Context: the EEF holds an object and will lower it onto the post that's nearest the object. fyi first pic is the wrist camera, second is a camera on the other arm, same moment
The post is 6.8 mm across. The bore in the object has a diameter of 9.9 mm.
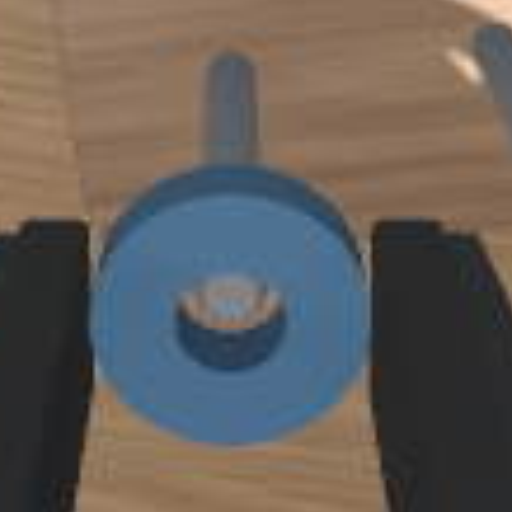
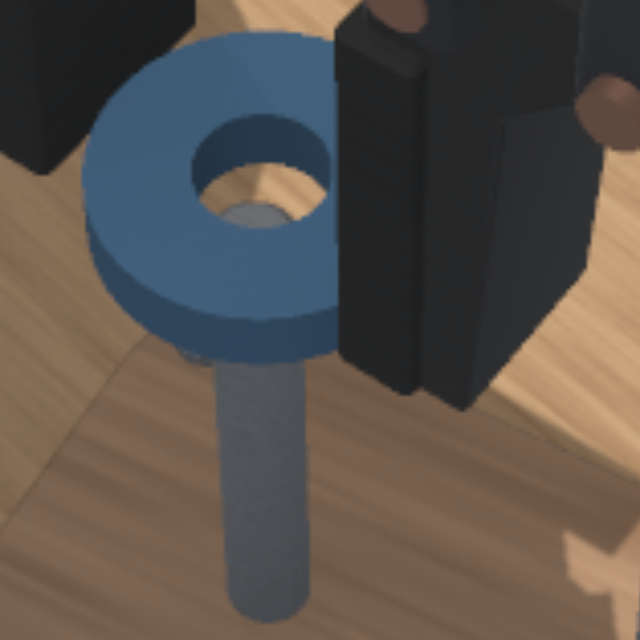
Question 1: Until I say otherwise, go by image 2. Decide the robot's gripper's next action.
It's lined up and straight, so push it straight on.
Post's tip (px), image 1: (231, 296)
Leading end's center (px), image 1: (230, 284)
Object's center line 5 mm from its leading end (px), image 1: (230, 318)
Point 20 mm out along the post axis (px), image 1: (231, 452)
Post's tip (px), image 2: (253, 233)
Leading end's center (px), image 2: (263, 219)
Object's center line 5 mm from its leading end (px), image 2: (262, 177)
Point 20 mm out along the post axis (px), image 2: (245, 56)
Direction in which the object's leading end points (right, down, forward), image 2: [0.03, 0.63, 0.77]
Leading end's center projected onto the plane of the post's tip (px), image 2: (263, 220)
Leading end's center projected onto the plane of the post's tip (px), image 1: (230, 283)
